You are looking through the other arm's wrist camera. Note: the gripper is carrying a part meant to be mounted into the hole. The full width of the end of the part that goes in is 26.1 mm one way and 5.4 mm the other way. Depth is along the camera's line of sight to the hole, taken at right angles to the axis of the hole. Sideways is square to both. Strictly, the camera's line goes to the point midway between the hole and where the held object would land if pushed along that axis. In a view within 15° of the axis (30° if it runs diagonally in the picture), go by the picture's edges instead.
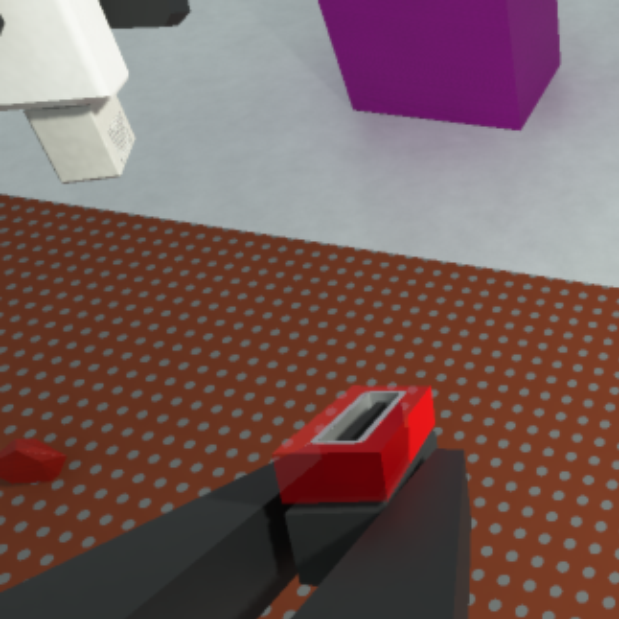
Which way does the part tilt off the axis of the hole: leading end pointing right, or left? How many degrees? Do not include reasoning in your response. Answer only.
Right, 9°
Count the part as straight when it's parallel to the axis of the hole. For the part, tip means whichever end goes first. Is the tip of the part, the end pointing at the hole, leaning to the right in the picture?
Yes
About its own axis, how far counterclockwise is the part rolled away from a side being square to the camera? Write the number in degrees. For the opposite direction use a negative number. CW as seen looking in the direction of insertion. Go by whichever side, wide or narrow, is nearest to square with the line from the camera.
-8
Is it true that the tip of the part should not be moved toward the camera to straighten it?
No
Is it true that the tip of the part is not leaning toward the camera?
Yes
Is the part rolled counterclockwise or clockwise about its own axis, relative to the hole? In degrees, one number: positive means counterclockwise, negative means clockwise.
25
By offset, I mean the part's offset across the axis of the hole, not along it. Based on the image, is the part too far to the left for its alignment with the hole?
Yes
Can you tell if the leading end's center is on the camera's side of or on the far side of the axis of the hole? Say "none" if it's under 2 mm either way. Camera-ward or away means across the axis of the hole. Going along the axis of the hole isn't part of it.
Camera's side
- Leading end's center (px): (103, 159)
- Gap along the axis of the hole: 38.4 mm
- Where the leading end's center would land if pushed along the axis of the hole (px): (184, 454)
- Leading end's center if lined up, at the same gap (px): (326, 168)
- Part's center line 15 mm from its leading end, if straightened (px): (63, 10)
